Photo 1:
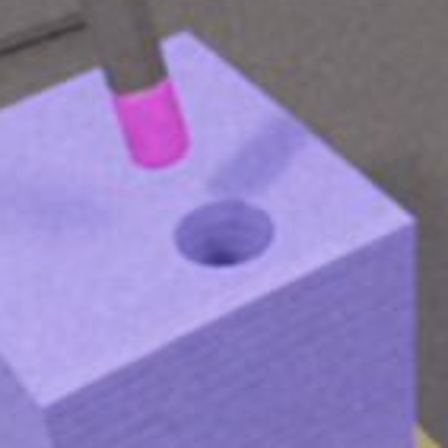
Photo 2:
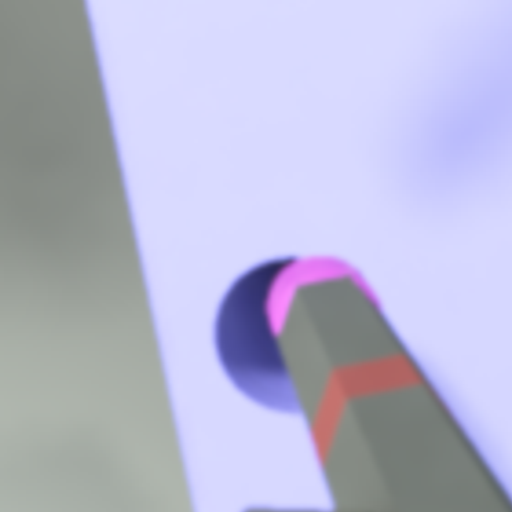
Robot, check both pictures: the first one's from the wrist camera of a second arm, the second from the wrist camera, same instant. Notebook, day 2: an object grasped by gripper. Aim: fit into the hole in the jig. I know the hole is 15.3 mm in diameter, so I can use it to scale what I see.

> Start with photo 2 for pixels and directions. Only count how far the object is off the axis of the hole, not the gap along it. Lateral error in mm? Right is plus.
4.7 mm

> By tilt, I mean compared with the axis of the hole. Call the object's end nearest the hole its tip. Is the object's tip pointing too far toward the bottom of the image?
Yes

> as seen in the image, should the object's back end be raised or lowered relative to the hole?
it should be lowered.

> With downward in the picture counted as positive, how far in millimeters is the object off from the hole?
-6.2 mm

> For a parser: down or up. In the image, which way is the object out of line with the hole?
up

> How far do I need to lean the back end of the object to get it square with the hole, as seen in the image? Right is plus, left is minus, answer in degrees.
-13°
